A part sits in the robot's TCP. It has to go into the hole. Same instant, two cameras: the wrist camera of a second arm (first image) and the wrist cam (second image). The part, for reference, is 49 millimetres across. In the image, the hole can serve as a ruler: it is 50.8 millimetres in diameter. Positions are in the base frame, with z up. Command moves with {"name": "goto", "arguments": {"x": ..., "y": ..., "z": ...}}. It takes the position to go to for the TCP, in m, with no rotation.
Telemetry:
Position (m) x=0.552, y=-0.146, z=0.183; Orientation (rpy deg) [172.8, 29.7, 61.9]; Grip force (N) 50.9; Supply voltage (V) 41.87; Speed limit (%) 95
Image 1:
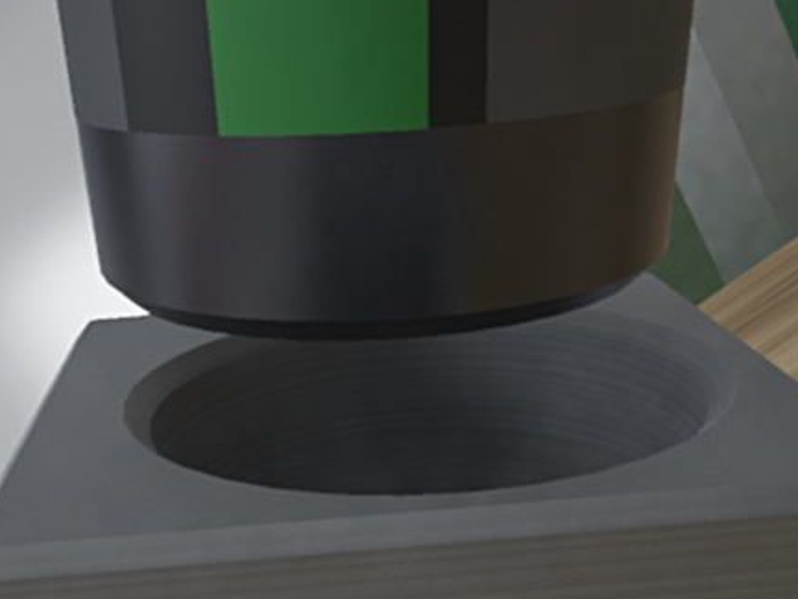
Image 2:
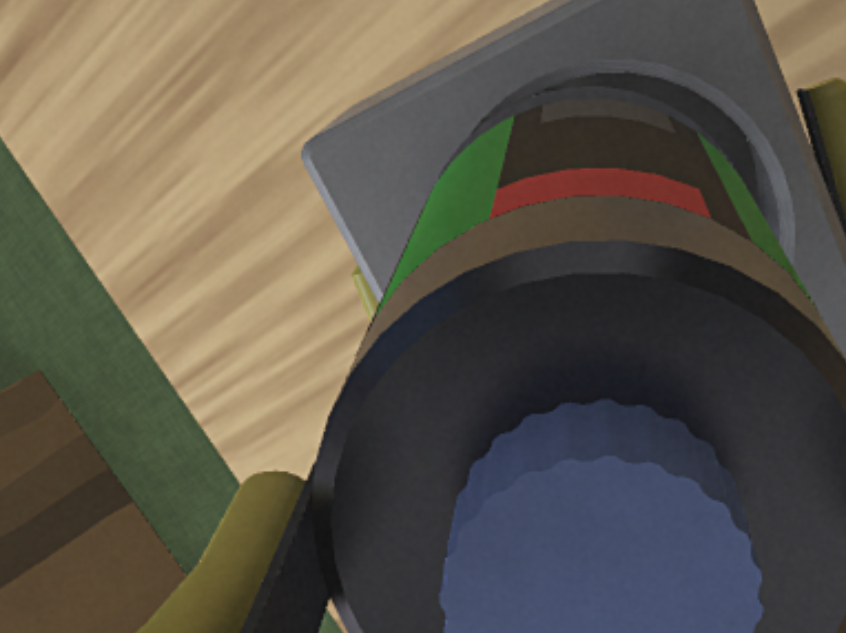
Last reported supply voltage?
41.87 V
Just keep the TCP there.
{"name": "goto", "arguments": {"x": 0.552, "y": -0.146, "z": 0.183}}
